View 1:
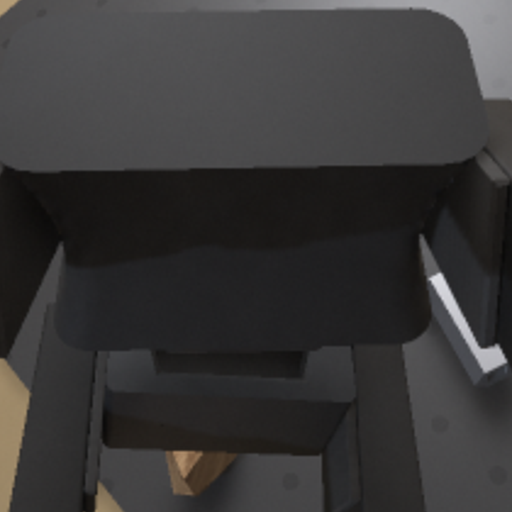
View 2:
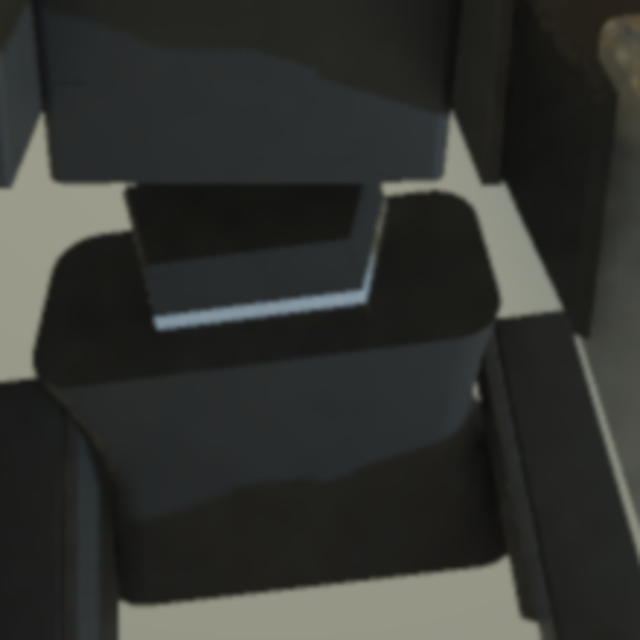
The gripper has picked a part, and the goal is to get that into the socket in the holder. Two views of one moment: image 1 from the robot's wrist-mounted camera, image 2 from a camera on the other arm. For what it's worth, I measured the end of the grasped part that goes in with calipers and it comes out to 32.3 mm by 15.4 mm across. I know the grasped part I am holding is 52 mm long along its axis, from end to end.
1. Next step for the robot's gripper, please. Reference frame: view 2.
Swing the part's tail end 9° to the left, pivoting on its leading end. Move the part 2.5 mm away from the viewer. Then push it straight in.
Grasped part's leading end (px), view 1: (243, 310)
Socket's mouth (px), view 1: (233, 331)
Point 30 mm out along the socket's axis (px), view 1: (262, 231)
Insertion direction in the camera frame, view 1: [-0.16, 0.62, 0.76]
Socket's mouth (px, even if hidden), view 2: (247, 115)
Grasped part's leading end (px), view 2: (247, 208)
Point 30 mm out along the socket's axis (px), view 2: (247, 310)
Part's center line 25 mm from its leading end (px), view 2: (279, 360)
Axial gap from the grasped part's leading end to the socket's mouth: 11.4 mm
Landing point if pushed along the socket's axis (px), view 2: (248, 128)
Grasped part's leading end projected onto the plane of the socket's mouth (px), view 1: (233, 344)
